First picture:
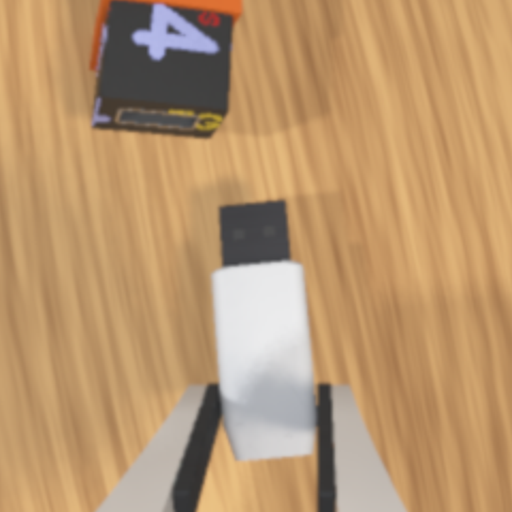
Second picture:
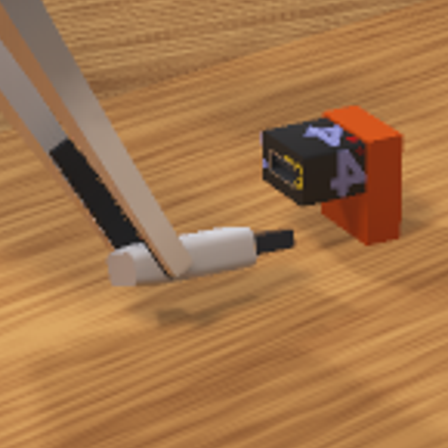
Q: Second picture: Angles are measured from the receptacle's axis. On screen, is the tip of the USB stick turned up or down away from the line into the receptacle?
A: down
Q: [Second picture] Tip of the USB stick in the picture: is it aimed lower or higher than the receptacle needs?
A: lower
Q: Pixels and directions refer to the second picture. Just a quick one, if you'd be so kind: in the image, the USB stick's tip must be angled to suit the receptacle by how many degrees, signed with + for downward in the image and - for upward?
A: -2°
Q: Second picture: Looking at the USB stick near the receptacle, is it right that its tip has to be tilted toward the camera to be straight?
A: Yes
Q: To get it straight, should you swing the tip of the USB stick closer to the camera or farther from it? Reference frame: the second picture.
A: closer
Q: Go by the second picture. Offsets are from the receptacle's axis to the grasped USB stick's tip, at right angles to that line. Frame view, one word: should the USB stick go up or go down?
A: up
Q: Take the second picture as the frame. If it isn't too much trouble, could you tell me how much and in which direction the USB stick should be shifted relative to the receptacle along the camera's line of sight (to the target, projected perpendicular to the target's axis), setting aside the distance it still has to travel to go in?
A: 13.3 mm away from the camera
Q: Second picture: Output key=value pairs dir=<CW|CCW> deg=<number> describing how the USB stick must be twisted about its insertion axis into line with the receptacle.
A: dir=CW deg=22
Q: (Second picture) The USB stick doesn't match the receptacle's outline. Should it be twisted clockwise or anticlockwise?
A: clockwise
